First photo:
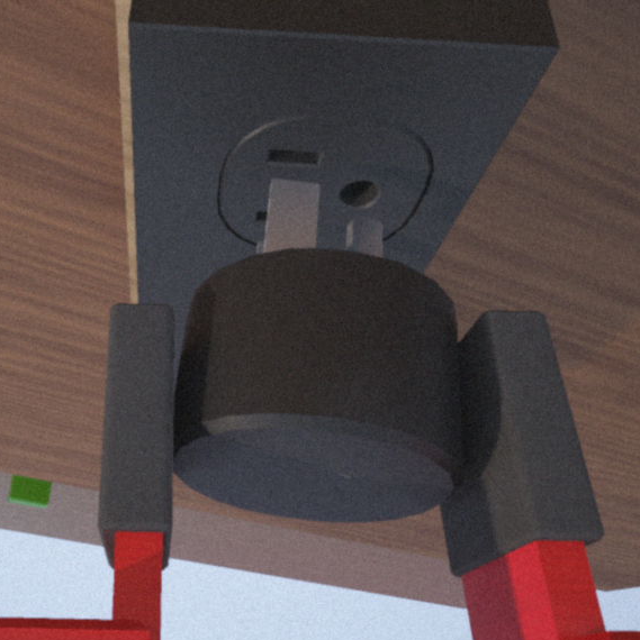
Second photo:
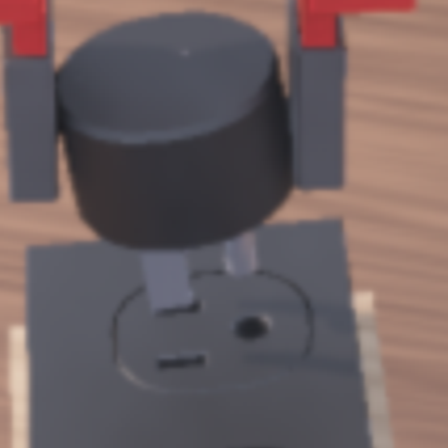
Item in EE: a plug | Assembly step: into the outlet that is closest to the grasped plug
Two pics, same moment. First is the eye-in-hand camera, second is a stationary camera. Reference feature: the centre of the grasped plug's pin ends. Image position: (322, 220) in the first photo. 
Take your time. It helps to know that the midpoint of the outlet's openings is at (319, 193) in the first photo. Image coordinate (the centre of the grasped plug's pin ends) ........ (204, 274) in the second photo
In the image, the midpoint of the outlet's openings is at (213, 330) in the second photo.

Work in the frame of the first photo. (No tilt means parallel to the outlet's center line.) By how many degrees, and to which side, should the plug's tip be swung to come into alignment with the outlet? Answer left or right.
4 degrees, left
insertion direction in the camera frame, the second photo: [-0.05, 0.80, 0.60]
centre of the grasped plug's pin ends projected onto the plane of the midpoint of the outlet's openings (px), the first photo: (321, 175)
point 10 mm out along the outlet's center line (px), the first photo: (321, 245)
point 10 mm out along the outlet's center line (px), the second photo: (208, 280)
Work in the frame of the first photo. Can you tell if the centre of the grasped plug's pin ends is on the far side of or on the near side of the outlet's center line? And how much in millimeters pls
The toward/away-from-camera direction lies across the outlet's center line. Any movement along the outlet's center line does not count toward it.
3.5 mm to the near side
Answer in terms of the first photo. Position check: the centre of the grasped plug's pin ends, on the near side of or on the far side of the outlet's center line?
near side
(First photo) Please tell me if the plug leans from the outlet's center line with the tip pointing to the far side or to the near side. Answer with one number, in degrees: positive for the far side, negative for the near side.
+1
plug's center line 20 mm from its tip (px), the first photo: (315, 340)
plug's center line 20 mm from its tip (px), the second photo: (184, 173)
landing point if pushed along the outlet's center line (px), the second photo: (208, 316)
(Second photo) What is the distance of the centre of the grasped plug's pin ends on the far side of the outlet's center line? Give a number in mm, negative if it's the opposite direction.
+3.5
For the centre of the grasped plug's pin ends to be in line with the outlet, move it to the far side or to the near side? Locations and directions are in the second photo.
near side
